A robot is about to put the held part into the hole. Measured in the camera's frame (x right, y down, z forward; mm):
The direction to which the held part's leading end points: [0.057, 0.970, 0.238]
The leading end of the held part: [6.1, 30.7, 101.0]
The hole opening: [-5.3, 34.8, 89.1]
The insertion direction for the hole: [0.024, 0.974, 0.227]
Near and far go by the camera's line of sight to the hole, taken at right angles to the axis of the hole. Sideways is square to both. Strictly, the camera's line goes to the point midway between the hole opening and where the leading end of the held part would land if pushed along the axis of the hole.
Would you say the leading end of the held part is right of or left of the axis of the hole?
Right
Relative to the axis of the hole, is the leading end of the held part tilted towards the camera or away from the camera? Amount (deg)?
Away, 1 degree
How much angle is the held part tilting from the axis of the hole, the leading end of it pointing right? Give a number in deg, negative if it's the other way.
2
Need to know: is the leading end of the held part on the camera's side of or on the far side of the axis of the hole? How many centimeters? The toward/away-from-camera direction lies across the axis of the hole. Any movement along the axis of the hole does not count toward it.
Far side, 1.24 cm
